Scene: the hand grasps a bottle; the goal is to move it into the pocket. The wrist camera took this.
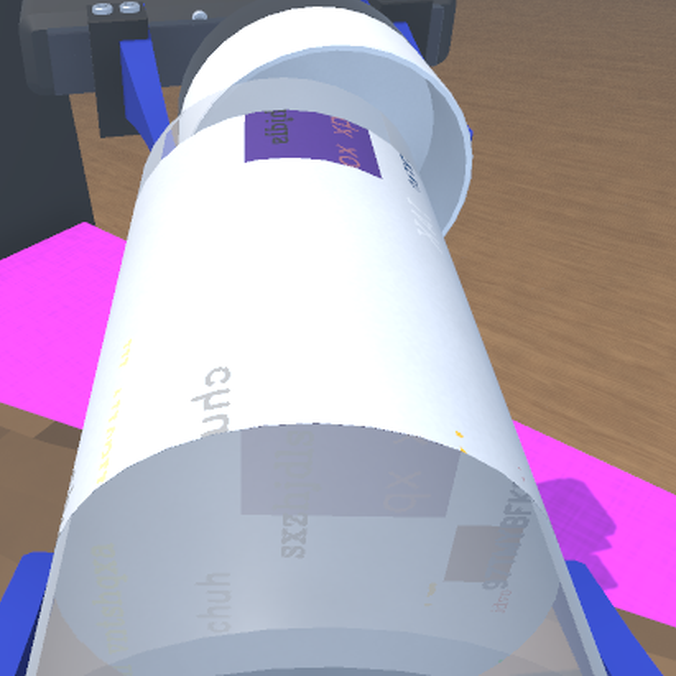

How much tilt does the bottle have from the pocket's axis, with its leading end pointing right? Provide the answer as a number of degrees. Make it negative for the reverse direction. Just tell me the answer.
5

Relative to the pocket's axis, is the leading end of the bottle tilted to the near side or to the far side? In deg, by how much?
0°
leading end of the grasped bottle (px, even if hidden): (278, 202)
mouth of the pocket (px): (327, 185)
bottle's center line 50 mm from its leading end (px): (288, 362)
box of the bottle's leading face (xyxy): [149, 84, 409, 301]
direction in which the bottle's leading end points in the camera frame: [0.02, -0.54, 0.84]
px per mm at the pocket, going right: 4.4
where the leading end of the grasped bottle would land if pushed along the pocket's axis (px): (276, 192)
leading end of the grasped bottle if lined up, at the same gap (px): (331, 195)
